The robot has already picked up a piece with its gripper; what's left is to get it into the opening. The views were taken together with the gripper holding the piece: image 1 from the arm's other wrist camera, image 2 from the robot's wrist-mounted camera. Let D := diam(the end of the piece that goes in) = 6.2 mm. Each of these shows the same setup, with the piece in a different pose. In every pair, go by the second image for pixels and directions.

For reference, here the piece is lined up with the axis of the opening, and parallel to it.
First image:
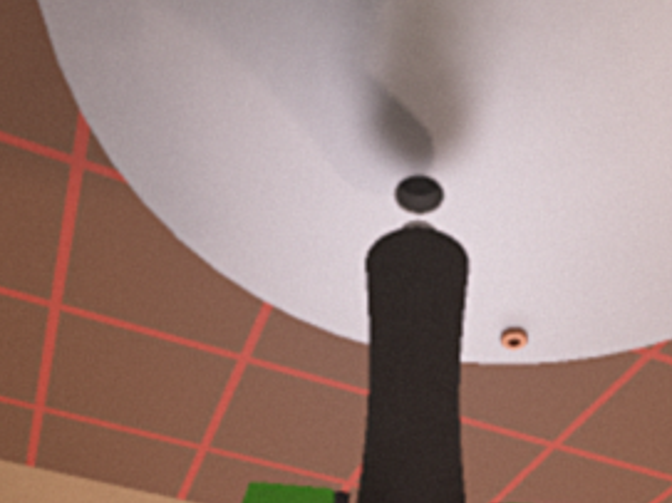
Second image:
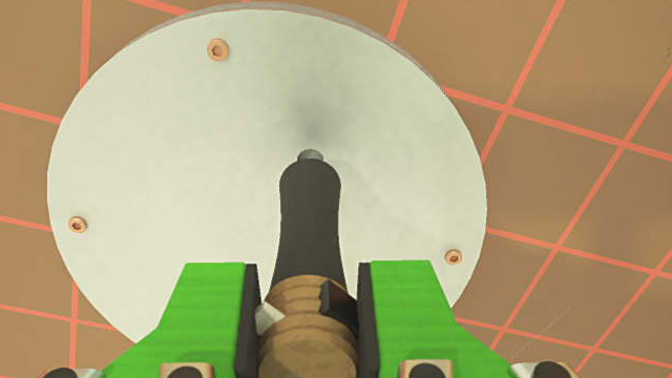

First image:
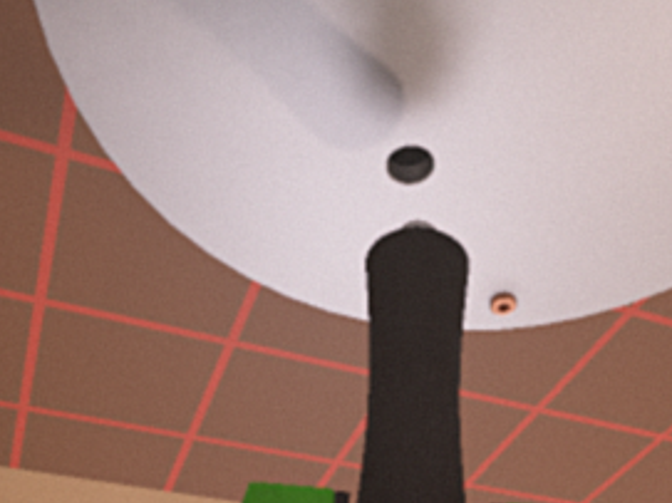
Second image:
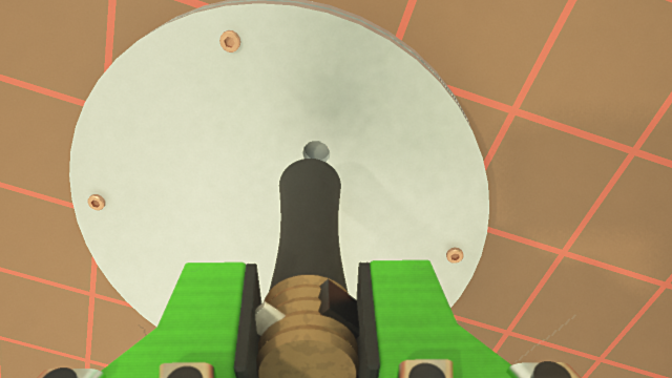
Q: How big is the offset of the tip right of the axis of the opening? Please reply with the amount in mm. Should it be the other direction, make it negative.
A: -0.2

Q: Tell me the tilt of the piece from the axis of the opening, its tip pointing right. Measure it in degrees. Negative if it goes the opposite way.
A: -5
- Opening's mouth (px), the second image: (316, 153)
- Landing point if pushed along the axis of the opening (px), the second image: (315, 153)
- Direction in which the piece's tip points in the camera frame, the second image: [-0.01, -0.57, 0.82]
